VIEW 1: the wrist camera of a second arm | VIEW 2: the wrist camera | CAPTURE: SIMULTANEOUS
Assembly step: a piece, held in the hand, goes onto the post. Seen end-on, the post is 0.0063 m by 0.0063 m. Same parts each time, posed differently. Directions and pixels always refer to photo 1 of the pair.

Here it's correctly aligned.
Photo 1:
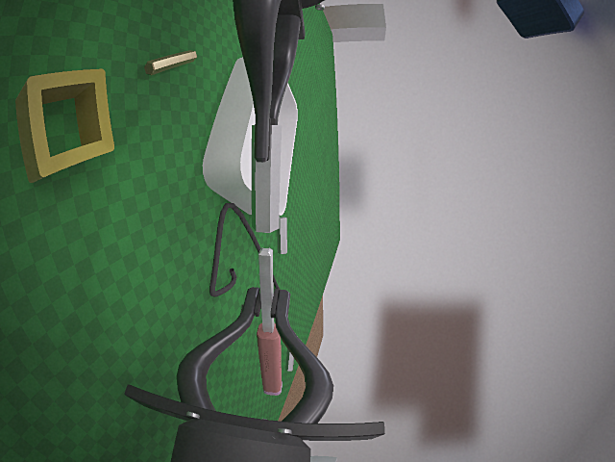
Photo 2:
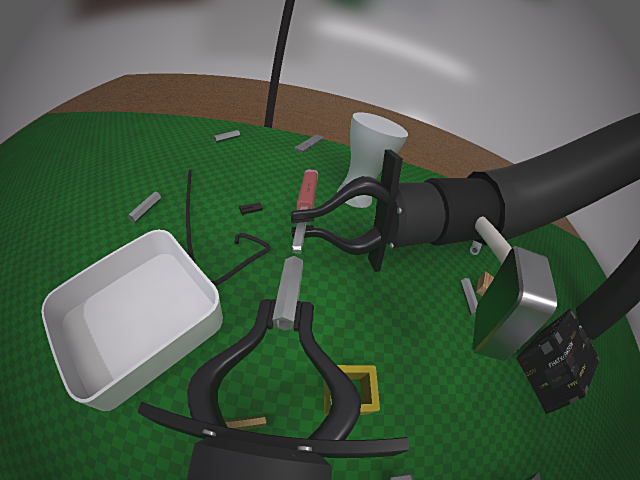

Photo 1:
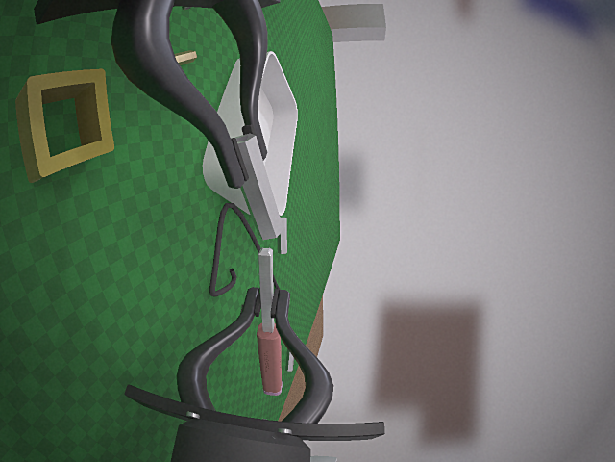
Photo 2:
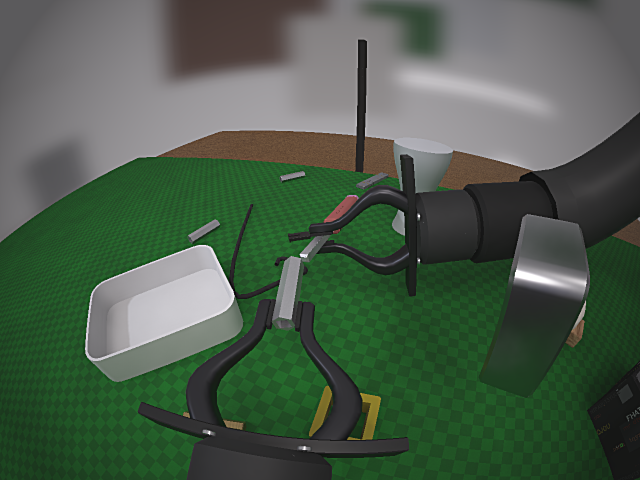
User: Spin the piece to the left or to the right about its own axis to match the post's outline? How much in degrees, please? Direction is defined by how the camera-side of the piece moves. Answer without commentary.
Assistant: 3° left

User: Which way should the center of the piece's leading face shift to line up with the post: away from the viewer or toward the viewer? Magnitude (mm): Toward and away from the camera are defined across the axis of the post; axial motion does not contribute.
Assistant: 1.5 mm toward
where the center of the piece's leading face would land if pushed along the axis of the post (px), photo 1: [270, 248]

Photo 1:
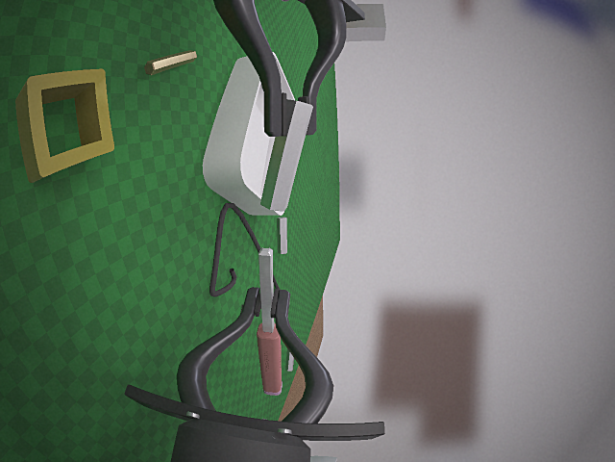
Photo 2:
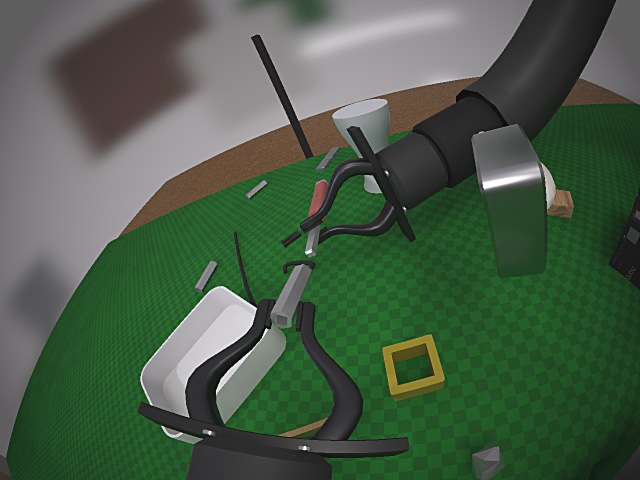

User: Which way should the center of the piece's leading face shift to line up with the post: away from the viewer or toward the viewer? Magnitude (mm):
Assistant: 0.7 mm away
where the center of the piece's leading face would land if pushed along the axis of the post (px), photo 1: [273, 250]

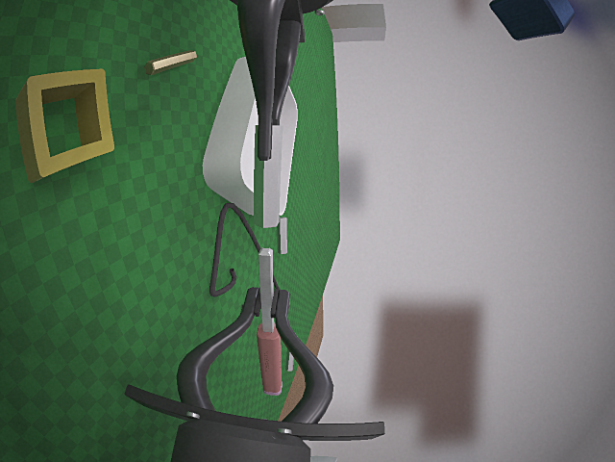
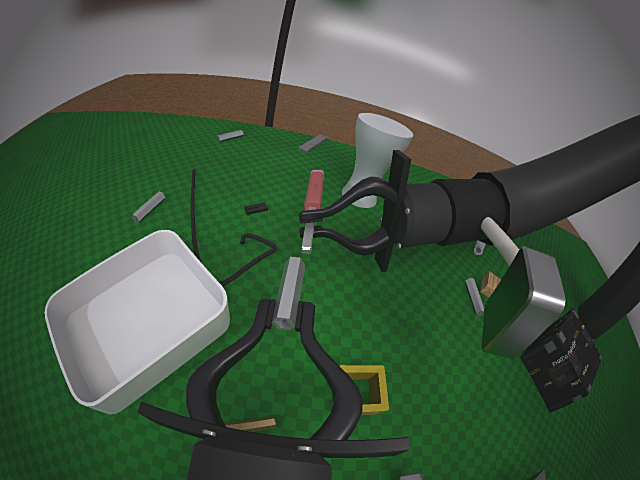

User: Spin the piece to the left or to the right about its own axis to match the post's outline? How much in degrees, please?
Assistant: 26° left

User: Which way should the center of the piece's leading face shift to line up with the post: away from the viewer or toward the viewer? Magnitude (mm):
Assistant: 6.0 mm toward
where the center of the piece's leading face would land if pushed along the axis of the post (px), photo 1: [266, 244]
